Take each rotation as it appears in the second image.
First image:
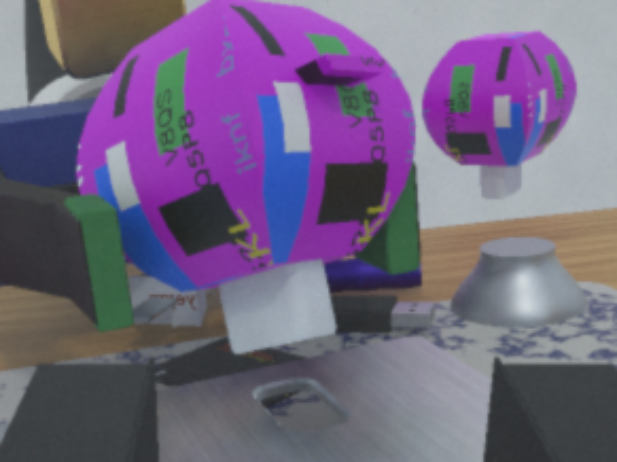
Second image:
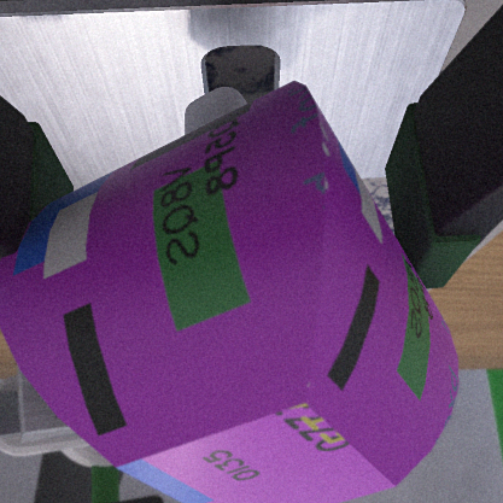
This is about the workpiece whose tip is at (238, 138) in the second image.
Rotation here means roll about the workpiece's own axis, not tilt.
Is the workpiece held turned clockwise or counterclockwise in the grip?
counterclockwise
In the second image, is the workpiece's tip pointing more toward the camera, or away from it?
away
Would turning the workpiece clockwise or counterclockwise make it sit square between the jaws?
clockwise
